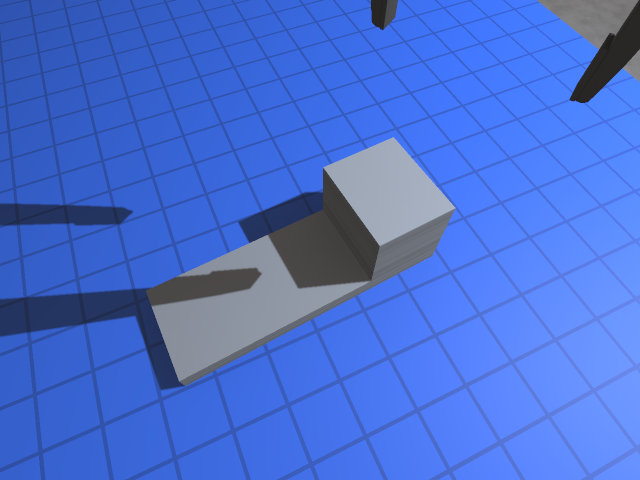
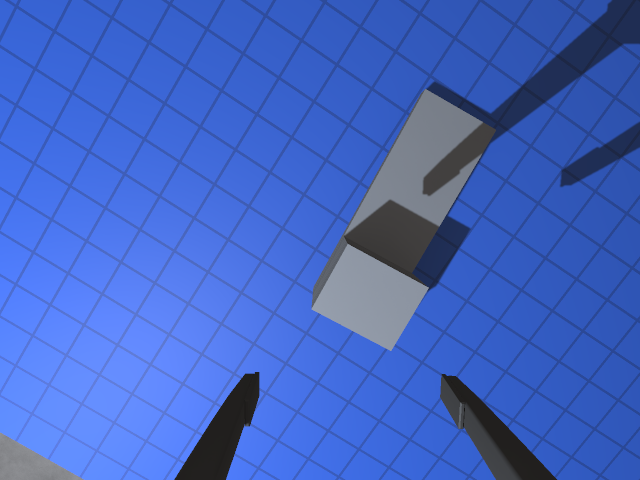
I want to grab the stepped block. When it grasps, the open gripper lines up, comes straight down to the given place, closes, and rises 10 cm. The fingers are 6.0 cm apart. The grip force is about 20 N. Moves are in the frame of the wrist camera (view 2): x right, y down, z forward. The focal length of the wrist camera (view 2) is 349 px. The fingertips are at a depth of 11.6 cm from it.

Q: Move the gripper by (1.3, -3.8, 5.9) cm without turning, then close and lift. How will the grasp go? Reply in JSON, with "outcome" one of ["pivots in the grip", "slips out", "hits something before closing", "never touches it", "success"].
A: {"outcome": "never touches it"}

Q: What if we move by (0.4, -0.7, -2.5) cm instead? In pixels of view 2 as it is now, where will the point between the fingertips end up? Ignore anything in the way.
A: (371, 397)

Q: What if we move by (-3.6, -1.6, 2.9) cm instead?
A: (256, 316)

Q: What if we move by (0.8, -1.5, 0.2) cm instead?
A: (373, 336)
